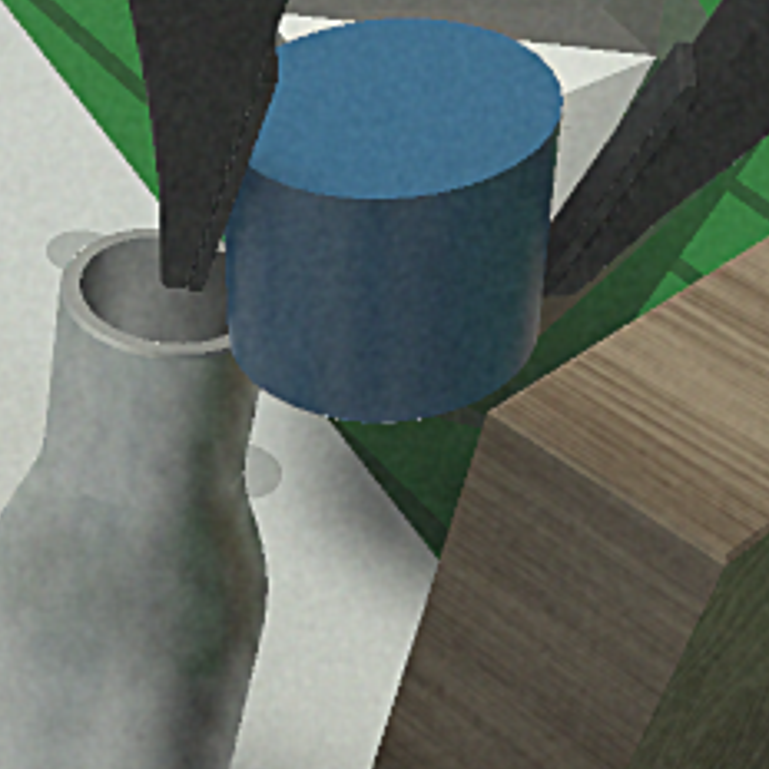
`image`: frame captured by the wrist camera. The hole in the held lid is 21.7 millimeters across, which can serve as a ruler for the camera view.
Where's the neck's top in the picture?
(168, 288)
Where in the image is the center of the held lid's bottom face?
(380, 326)
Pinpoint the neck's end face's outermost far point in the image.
(184, 230)
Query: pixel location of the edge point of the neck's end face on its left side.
(66, 271)
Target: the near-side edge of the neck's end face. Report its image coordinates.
(151, 351)
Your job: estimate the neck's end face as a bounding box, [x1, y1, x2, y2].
[65, 227, 272, 353]
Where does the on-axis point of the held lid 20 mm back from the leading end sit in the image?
(387, 122)
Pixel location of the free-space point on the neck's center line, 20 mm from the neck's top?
(198, 95)
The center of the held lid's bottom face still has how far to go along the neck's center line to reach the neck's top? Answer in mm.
5.6 mm
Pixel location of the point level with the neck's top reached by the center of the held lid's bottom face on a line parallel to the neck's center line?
(367, 378)
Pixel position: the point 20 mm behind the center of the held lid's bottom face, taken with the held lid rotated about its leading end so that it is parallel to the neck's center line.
(434, 121)
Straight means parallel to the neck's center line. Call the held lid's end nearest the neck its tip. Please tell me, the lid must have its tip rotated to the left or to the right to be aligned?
To the left.
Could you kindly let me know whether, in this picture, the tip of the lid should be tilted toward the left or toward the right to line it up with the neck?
The tip should be tilted toward the left.
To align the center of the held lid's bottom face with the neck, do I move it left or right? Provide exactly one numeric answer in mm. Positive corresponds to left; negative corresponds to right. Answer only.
19.2
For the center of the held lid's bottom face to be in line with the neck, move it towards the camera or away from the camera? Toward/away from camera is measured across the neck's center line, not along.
away
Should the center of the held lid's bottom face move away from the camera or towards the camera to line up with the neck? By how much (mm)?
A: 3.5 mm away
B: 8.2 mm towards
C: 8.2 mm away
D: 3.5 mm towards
C
